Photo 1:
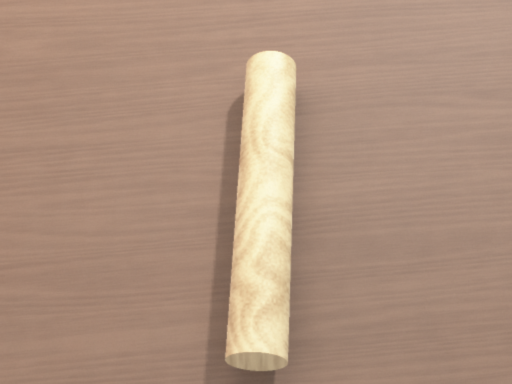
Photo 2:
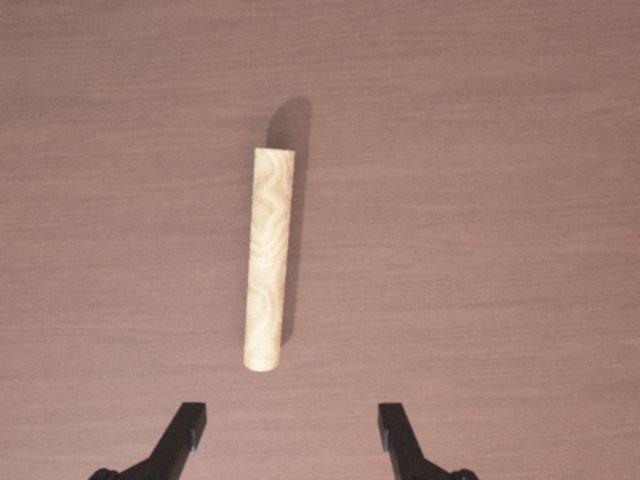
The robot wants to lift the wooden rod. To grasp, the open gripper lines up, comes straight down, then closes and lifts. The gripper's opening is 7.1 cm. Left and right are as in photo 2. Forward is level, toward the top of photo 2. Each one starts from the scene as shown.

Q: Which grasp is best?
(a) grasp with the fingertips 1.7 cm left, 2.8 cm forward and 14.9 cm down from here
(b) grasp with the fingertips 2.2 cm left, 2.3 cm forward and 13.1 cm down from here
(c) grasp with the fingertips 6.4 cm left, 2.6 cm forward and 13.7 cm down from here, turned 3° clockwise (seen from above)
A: (a)
